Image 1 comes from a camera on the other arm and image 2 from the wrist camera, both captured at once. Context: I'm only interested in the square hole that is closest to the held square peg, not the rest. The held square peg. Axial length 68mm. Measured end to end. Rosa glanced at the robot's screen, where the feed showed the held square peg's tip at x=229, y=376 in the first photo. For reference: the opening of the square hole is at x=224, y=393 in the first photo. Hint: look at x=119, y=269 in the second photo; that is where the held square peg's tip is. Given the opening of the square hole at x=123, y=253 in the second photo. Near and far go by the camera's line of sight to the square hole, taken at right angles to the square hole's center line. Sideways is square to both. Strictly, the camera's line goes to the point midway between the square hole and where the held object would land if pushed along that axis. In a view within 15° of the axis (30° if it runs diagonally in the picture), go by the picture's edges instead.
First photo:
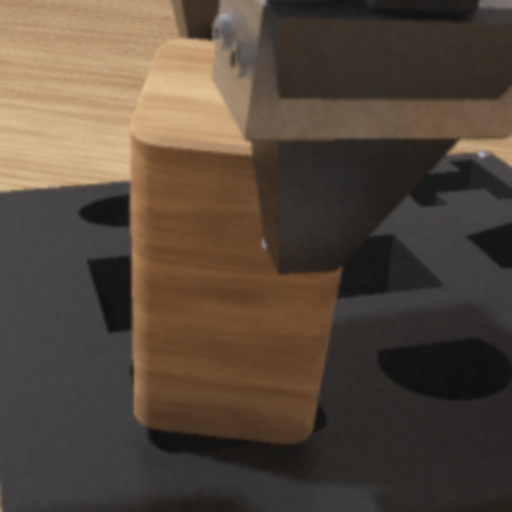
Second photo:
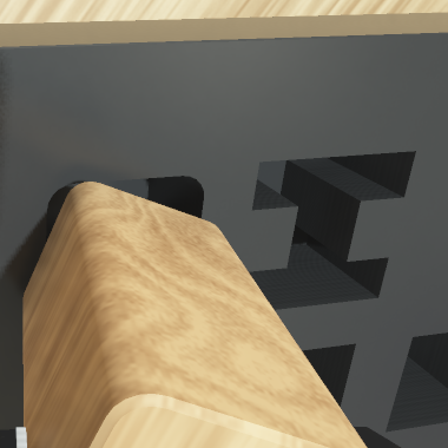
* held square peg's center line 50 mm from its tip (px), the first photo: x=245, y=182
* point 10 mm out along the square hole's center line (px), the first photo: x=225, y=355
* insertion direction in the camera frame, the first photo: [-0.02, 0.84, 0.54]
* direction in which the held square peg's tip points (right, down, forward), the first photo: [-0.07, 0.72, 0.69]
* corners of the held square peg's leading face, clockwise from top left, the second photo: x=78, y=178, x=223, y=229, x=156, y=350, x=21, y=306
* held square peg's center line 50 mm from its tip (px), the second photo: x=168, y=432
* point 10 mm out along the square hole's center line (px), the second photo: x=139, y=274
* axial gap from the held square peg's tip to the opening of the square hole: 6.7 mm
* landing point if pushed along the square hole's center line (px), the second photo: x=109, y=255
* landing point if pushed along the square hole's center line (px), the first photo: x=229, y=401

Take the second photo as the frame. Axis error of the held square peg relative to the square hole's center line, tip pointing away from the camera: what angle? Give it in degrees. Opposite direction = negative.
+7

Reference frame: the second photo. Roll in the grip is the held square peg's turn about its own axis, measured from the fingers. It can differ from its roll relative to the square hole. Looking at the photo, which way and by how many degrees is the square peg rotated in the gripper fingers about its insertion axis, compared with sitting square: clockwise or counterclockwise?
clockwise, 20°

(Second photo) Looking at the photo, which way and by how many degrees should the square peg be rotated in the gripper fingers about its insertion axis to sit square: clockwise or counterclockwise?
counterclockwise, 20°

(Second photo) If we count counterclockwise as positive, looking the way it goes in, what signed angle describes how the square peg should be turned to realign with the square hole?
20°

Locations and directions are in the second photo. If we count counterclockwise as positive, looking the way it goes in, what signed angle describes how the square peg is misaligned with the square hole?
-20°

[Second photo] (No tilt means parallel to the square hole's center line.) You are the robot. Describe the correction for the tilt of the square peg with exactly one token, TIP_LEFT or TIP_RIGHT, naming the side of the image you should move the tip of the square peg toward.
TIP_LEFT
